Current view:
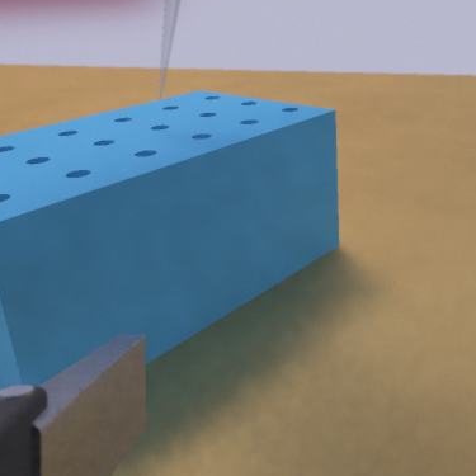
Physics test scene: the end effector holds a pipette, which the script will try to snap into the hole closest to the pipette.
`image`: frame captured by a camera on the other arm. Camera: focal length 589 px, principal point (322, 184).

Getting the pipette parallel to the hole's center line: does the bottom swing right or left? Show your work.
Bottom at (159, 98)
30 mm back along its center line: (171, 9)
If it were straight, that would be at (148, 7)
The difference has a component of 23.4 px right
At about 3.09 px/mm, that's 23.4 / 3.09 = 7.6 mm
Its upper end leans asin(7.6 / 30) = 15° that way, so its bottom points left
Final answer: Right
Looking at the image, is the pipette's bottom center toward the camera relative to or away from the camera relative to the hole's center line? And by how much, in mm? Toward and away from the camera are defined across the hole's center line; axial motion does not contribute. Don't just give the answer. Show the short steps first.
Bottom at (159, 98), hole at (159, 127)
Gap along the axis ≈ 10.8 mm
Pushed straight in, it lands at (163, 128)
Its miss has a component of 1.2 px toward the camera
Scale that way ≈ 0.68 px/mm
Offset = 1.2 / 0.68 = 1.8 mm
Final answer: Toward, 1.8 mm
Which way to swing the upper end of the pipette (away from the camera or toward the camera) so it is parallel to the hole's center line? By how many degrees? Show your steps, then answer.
If it were straight, the pipette would be seen about 79° from end-on
It's seen about 88° from end-on
Its upper end leans 88 - 79 = 9° away from the camera, so its bottom points toward the camera
Final answer: Toward, 9 degrees
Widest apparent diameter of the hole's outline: 19 px
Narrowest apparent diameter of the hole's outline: 4 px
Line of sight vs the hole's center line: 76 degrees
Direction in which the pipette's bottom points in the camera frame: [-0.17, 0.98, 0.13]
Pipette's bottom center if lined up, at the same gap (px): (155, 97)
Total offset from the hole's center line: 2.2 mm
